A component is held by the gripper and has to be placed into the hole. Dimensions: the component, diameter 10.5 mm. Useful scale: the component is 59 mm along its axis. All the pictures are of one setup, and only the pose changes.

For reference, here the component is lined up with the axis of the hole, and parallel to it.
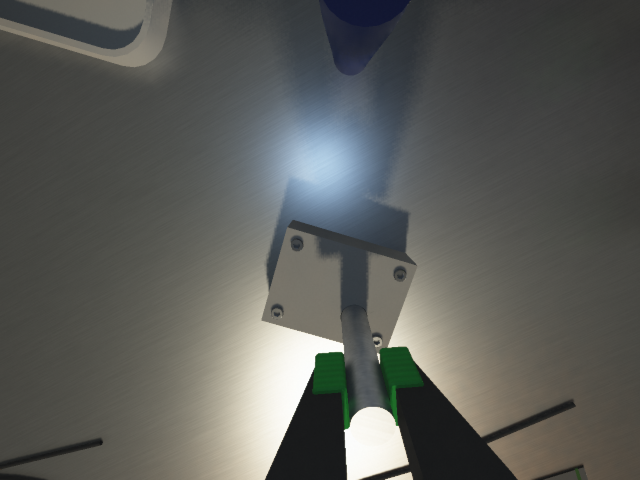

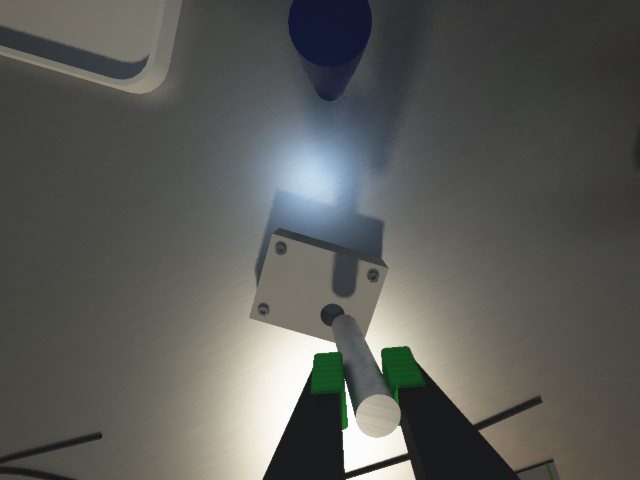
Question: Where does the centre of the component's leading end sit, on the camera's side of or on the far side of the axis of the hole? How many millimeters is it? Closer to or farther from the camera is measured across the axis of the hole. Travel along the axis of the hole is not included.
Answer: 0.3 mm to the camera's side

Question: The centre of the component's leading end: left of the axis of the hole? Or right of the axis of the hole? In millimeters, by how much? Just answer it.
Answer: 4.7 mm right

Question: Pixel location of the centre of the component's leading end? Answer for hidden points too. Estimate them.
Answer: (344, 327)

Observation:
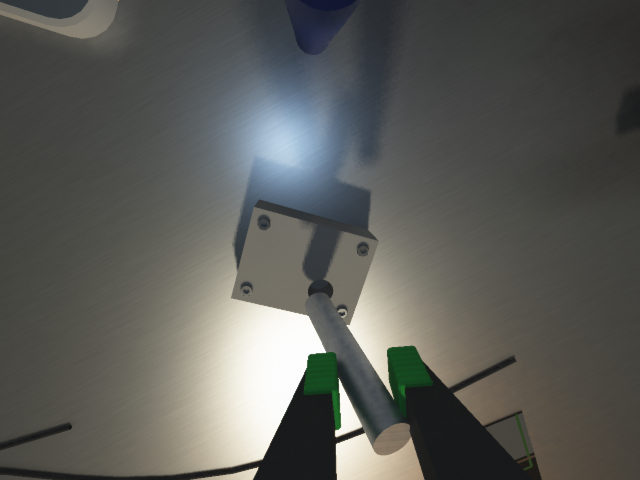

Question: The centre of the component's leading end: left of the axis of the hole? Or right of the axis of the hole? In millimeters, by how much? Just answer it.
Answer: 2.2 mm left

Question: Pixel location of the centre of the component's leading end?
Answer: (317, 304)

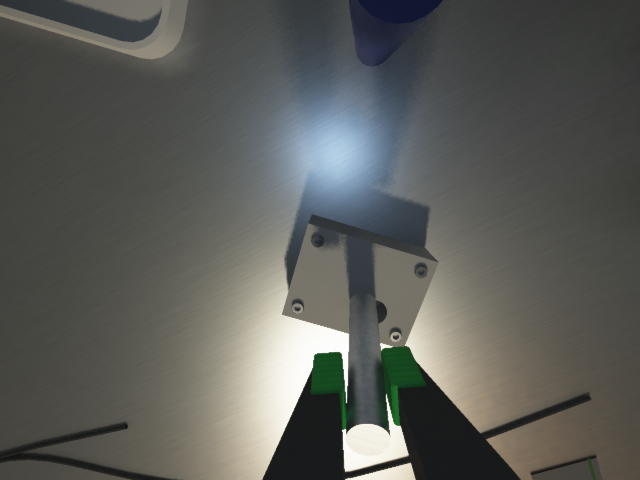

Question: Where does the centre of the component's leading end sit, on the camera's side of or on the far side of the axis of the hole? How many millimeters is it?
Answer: 5.6 mm to the camera's side

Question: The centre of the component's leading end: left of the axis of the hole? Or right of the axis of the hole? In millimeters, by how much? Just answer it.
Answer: 3.6 mm left

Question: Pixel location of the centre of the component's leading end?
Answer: (362, 303)

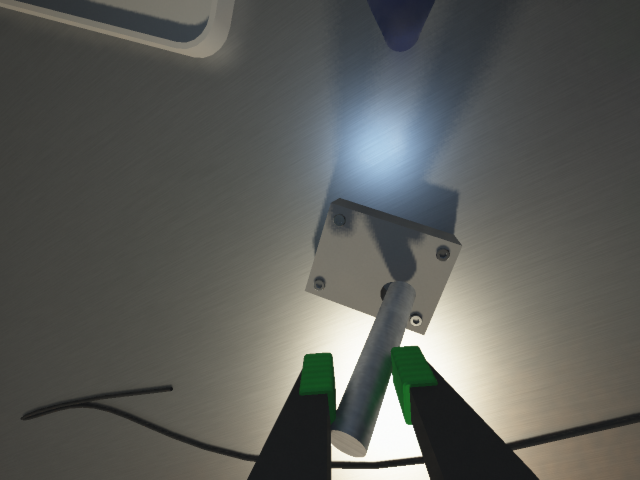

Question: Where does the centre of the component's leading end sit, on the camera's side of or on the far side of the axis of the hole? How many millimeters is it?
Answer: 4.5 mm to the camera's side

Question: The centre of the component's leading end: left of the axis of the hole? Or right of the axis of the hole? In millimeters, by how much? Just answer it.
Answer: 3.1 mm right

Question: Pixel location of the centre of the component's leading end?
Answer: (402, 292)

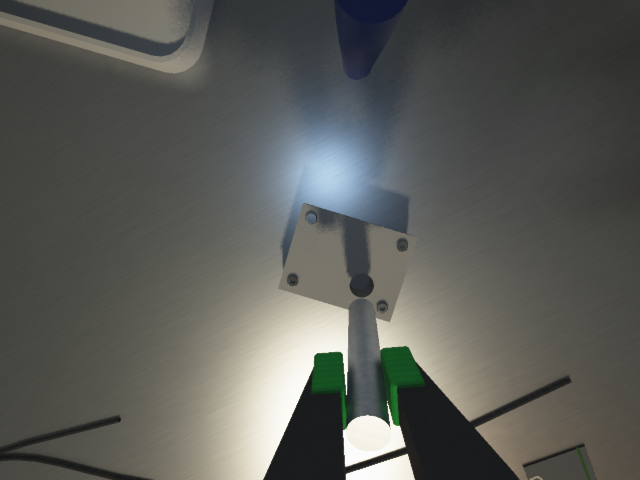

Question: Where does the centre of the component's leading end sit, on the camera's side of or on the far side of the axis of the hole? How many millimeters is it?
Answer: 5.3 mm to the far side

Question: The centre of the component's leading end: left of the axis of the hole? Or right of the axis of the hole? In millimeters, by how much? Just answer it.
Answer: 3.5 mm left

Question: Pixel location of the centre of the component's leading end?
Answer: (361, 310)

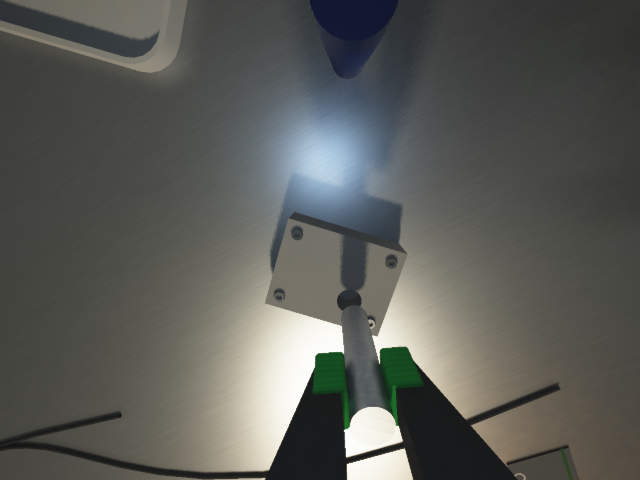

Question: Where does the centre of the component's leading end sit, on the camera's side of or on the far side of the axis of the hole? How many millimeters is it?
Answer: 1.7 mm to the far side

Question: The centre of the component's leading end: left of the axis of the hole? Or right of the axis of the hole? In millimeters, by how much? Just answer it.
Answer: 1.3 mm right

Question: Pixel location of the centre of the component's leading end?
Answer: (353, 317)

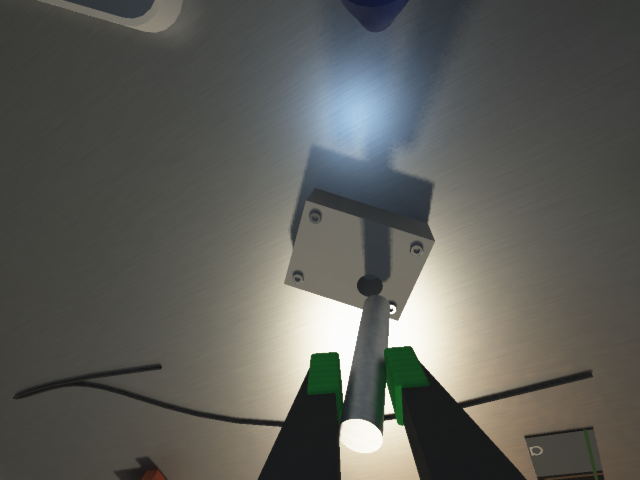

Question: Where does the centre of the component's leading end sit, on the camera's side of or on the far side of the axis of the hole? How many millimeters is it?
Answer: 3.0 mm to the far side

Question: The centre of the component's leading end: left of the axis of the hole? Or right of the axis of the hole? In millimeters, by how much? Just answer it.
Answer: 3.1 mm right

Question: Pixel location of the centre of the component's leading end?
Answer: (376, 306)
